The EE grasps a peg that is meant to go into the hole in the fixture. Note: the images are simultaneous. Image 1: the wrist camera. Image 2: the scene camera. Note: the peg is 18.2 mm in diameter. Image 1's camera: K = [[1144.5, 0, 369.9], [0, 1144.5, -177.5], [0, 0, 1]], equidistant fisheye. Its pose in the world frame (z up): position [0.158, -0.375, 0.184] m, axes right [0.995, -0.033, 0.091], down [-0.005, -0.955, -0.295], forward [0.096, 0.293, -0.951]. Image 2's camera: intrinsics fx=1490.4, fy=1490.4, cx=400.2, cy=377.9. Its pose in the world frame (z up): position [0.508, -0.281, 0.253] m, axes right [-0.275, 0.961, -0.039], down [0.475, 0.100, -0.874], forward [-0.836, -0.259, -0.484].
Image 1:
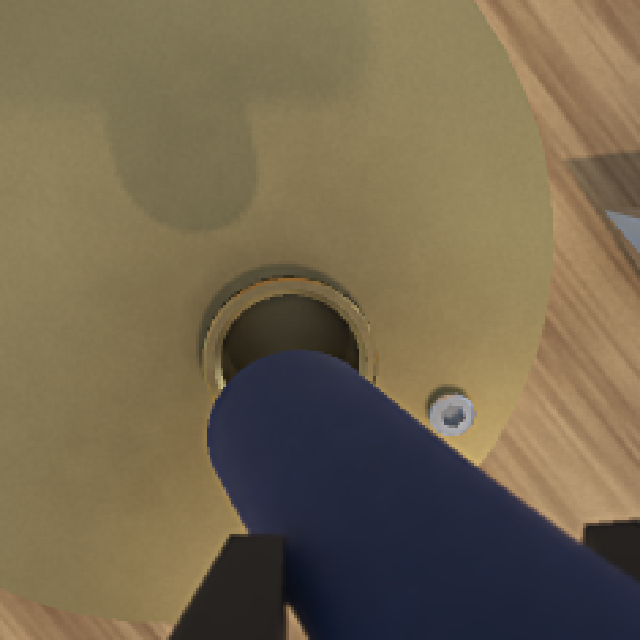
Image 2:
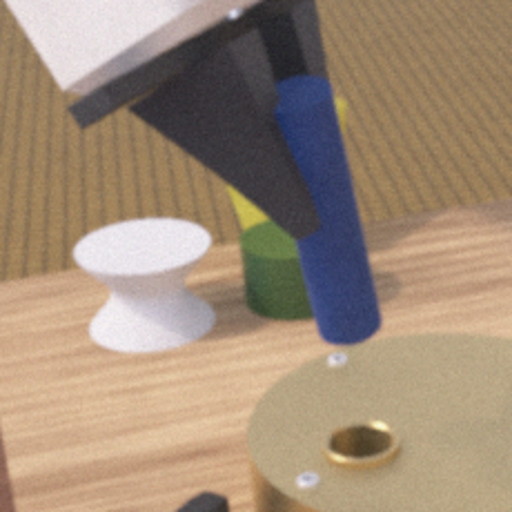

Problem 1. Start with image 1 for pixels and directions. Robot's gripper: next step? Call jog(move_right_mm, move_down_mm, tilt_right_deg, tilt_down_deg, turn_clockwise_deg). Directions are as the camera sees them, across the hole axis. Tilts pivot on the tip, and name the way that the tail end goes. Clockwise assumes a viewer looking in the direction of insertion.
jog(0.3, -1.4, -12, -4, 0)

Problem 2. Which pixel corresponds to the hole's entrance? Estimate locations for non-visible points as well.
[290, 362]

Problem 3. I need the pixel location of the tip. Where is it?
[295, 433]

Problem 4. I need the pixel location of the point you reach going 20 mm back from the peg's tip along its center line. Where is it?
[349, 498]

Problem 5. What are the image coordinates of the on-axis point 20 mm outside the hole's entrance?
[294, 390]

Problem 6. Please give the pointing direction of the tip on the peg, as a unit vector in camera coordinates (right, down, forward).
[-0.29, 0.22, 0.93]

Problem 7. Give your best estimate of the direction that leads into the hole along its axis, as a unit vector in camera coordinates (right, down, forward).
[-0.09, 0.30, 0.95]

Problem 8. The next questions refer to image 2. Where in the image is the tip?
[350, 325]

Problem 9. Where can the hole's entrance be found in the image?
[361, 439]

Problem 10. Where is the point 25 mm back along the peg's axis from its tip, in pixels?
[332, 251]

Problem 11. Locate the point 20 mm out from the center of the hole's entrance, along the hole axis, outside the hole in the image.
[357, 378]

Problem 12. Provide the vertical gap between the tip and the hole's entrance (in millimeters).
36.5

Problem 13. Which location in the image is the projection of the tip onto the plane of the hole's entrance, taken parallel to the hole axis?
[357, 438]

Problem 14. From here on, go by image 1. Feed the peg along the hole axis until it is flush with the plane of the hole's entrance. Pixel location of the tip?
[288, 372]
